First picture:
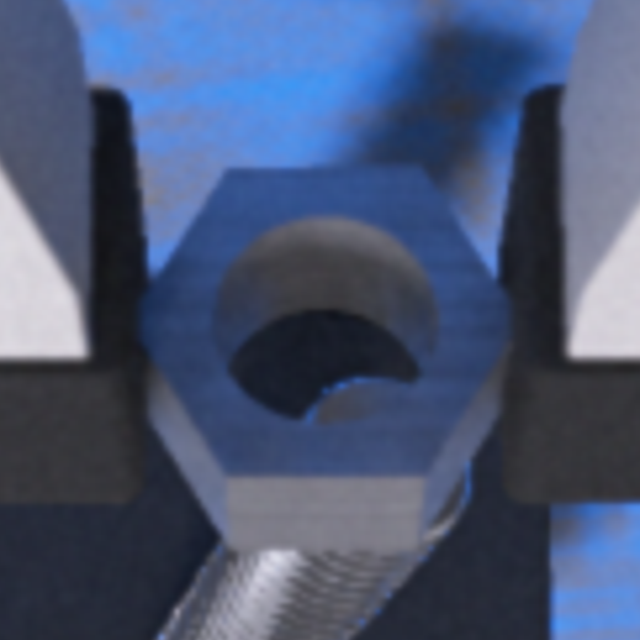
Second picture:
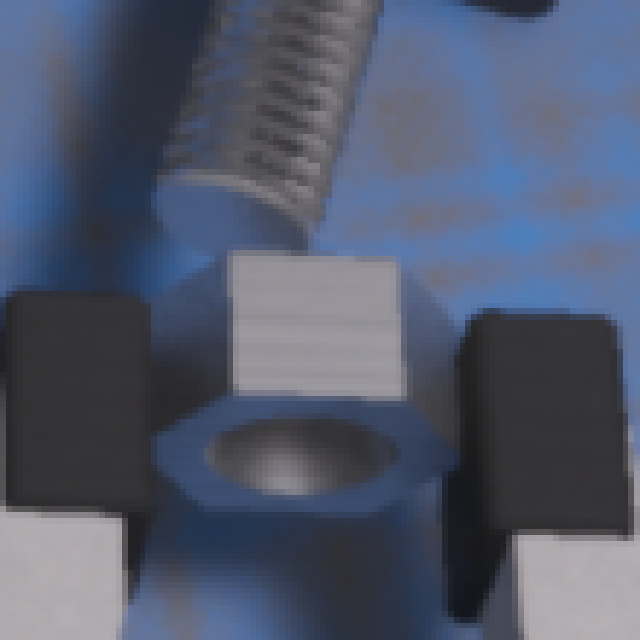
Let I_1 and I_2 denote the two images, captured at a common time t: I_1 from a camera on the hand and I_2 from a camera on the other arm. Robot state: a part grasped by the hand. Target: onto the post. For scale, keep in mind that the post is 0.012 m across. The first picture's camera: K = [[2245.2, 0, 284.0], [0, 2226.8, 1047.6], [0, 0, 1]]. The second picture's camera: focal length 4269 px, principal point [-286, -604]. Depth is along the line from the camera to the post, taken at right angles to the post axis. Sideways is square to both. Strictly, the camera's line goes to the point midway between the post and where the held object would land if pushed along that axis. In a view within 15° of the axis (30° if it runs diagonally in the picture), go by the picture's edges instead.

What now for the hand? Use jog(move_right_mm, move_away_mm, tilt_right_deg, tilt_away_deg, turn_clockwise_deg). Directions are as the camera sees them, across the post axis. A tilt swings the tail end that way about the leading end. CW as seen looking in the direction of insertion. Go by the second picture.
jog(-5.8, -0.6, -17, 0, 0)
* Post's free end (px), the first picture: [388, 458]
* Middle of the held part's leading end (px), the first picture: [322, 404]
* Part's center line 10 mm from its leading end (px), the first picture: [325, 321]
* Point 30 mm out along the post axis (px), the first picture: [581, 208]
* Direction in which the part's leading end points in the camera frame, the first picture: [0.00, 0.19, 0.98]
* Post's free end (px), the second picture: [231, 226]
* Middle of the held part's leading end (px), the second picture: [295, 313]
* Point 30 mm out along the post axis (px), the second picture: [113, 622]
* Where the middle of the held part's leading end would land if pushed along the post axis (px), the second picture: [311, 256]
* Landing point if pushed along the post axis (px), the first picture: [301, 437]

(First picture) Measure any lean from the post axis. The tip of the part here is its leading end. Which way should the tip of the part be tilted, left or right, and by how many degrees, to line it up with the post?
Left, 14 degrees

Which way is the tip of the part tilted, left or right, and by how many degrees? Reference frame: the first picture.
Right, 14 degrees
